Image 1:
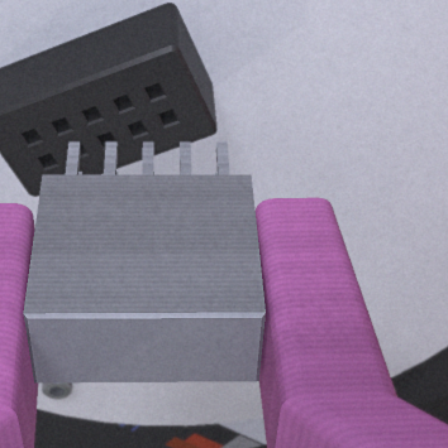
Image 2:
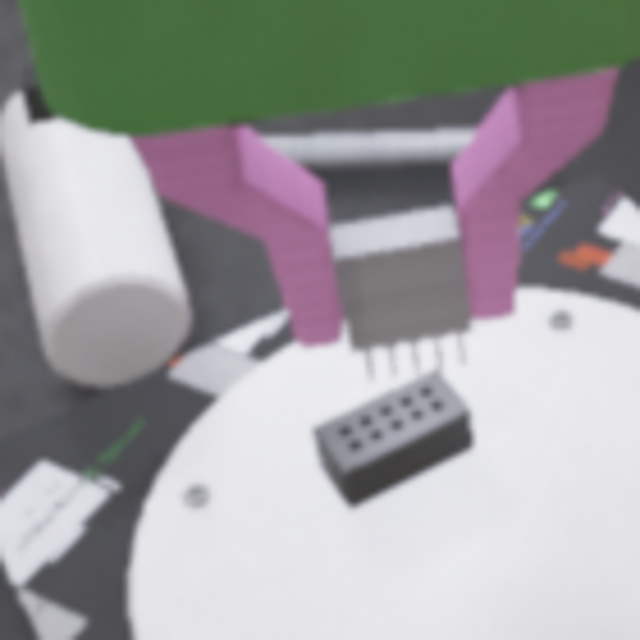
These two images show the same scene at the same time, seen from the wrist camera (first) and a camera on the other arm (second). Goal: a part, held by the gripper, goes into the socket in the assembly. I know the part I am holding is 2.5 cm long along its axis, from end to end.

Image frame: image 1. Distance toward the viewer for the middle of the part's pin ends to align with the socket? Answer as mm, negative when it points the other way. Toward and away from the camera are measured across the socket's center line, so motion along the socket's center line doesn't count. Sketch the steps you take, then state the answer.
Image 1: tip at x=148, y=161, socket at x=99, y=128
Image 2: tip at x=417, y=363, socket at x=391, y=418
Let g be the gap along the axis, d the offset away from image 1's camera, and s the offset to the right in image 1
s ≈ 4.9 mm
In image 1 it looks 2.9 mm out along the axis: 0.61 g + 0.79 d - 0.03 s = 2.9
In image 2 it looks 7.3 mm out along the axis: 0.7 g - 0.71 d - 0.05 s = 7.3
Solving: g = 8.2 mm, d = -2.5 mm
So: -2.5

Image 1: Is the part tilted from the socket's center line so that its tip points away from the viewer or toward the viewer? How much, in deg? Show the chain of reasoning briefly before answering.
Tip at x=148, y=161
20 mm back along its center line: x=146, y=305
If it were straight, that would be at x=153, y=315
The difference has a component of 9.3 px toward the viewer
At about 8.06 px/mm, that's 9.3 / 8.06 = 1.2 mm
Its rear end leans asin(1.2 / 20) = 3° that way, so its tip points away from the viewer
So: Away, 3 deg

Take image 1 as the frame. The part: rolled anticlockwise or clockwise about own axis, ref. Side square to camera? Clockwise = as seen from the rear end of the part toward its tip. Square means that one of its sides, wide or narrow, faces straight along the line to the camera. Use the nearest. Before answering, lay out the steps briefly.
Across its tip, its midline runs from x=70, y=161 to x=226, y=161
Square to the camera, that would run from x=70, y=159 to x=226, y=163
So it's rolled about 2° anticlockwise
So: Anticlockwise

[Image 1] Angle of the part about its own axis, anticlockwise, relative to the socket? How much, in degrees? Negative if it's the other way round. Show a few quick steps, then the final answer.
Across its tip, its midline runs from x=70, y=161 to x=226, y=161
Matched to the socket, that would run from x=78, y=185 to x=221, y=136
So it's rolled about 23° clockwise
So: -23

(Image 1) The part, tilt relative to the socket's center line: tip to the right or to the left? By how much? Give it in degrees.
Right, 2 deg
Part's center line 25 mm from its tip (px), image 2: x=394, y=233
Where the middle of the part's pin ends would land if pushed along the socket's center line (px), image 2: x=422, y=402
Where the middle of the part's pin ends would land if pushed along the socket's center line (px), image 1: x=147, y=109

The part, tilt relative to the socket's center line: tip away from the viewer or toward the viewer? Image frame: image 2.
Toward

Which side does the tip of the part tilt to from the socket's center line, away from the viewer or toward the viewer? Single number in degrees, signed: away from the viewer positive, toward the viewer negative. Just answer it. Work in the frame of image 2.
-3
